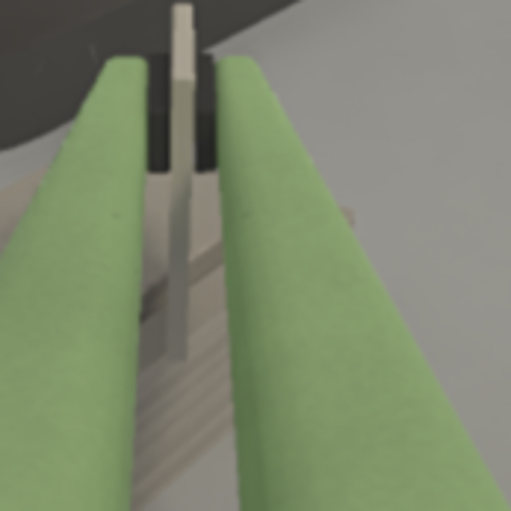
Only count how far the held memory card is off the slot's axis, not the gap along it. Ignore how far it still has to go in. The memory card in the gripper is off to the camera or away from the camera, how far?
To the camera, 12 mm.
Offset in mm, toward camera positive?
12 mm
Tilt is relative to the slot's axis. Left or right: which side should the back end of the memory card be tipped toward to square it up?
Left
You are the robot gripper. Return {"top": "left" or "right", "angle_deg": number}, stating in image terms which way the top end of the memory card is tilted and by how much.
{"top": "right", "angle_deg": 4}
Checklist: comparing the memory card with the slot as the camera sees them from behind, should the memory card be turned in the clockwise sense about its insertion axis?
Yes
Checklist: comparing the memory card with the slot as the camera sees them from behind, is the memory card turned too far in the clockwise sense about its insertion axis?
No
